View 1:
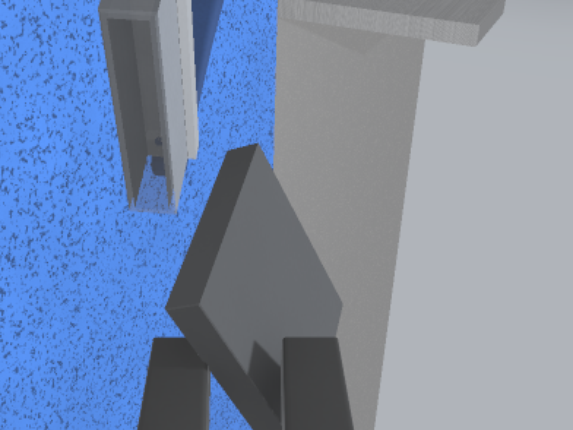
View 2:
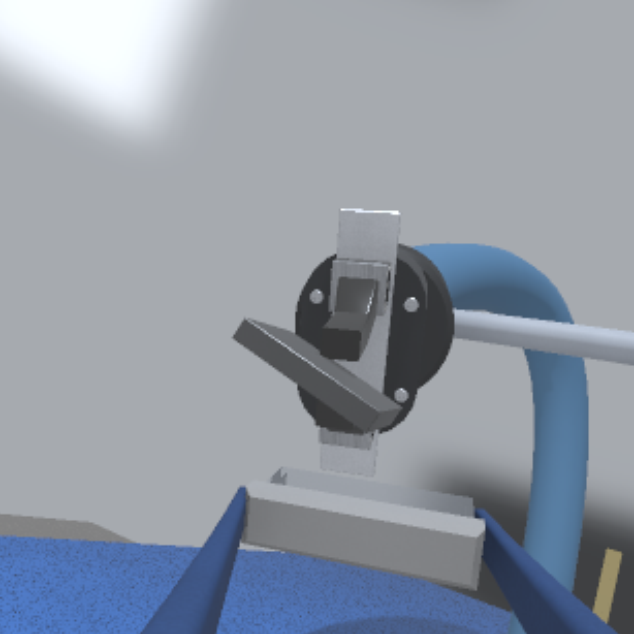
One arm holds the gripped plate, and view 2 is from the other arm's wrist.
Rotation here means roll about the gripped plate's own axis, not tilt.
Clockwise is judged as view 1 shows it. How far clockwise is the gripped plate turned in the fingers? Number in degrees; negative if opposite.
-26

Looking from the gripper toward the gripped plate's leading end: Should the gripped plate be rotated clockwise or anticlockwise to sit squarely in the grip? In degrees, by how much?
Clockwise, 26 degrees

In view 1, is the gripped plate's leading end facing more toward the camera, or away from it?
Away

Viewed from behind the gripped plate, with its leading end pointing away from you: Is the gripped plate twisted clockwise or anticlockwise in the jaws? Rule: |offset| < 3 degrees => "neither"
Anticlockwise

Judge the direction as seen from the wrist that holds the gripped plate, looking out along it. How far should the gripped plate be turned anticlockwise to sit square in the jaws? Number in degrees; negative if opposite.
-26
